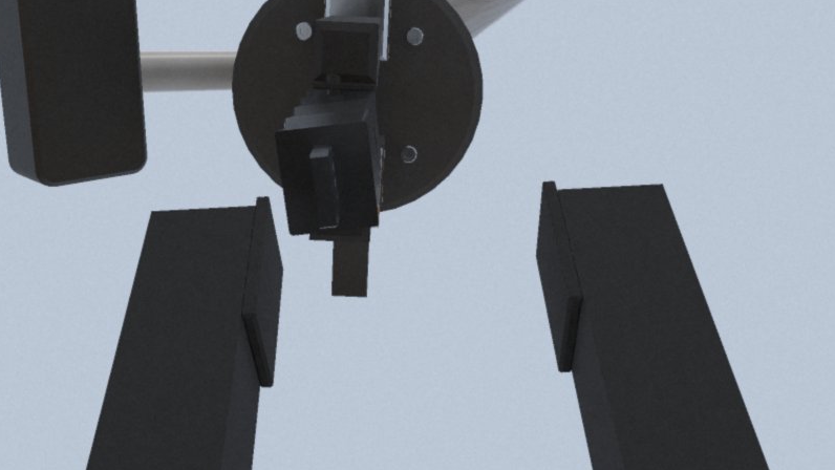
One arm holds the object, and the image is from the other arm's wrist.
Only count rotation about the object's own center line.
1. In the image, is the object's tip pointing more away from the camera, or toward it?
Toward

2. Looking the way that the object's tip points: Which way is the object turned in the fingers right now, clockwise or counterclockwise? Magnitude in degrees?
Clockwise, 9°
